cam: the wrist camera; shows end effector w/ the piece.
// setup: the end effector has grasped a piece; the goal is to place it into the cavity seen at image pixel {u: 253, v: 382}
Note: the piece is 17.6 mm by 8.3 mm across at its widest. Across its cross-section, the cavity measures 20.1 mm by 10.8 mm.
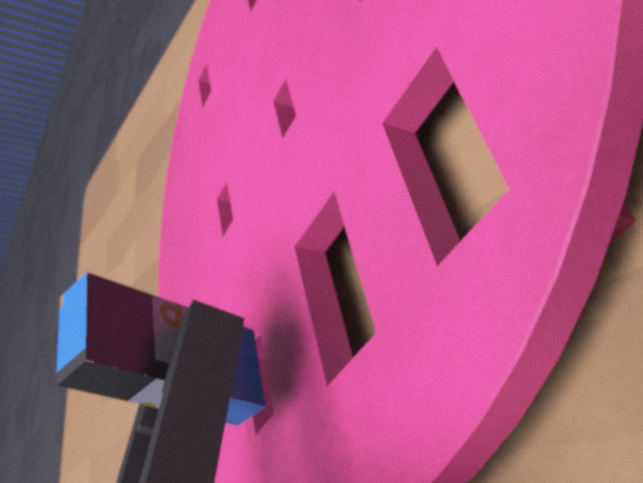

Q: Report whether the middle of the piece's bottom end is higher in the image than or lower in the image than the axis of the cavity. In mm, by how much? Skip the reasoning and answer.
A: Higher, 1 mm

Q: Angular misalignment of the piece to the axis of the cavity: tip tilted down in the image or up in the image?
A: Down

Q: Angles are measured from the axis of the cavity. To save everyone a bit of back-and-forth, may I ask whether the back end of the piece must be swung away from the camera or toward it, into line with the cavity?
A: Away

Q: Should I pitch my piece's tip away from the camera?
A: No.

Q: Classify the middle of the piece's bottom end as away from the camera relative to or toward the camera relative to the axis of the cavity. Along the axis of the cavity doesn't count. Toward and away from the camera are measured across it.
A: Toward

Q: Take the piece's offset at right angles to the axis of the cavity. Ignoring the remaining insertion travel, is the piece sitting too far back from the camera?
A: No.
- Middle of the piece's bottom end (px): [246, 376]
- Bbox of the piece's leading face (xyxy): [228, 329, 266, 426]
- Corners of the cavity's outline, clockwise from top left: [256, 331], [270, 411], [249, 435], [237, 356]
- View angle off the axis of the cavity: 65 deg
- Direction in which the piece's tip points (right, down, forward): [0.65, 0.36, 0.67]
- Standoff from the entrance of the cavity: 9 mm
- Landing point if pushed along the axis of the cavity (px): [285, 379]
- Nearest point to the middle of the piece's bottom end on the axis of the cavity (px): [215, 380]
